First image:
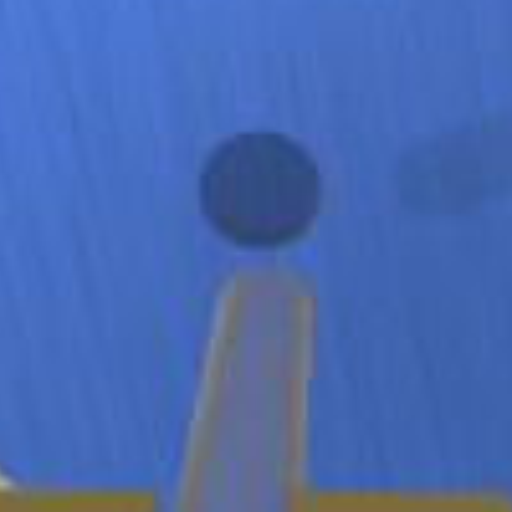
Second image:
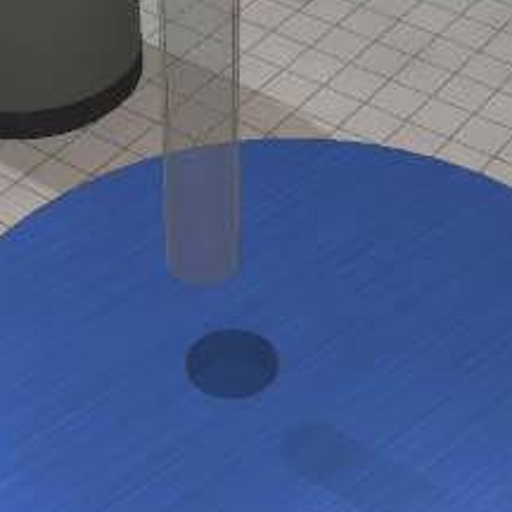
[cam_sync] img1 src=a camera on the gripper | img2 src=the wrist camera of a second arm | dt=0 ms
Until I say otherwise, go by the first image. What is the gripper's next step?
Move the held tube 4 mm towards the camera. Then slide it straight in.
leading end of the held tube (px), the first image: [264, 309]
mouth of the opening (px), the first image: [260, 190]
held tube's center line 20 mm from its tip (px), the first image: [253, 397]
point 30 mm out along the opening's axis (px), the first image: [250, 299]
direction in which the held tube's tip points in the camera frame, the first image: [0.04, -0.18, 0.98]
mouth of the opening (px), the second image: [232, 363]
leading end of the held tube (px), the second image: [202, 262]
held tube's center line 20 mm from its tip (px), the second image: [200, 122]
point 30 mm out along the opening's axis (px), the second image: [228, 186]
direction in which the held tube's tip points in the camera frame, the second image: [-0.06, 0.72, 0.69]
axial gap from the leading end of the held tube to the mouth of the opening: 21 mm
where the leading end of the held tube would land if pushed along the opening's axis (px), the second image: [206, 381]
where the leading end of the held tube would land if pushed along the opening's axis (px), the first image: [269, 232]
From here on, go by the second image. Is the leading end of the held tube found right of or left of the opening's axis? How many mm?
3 mm left
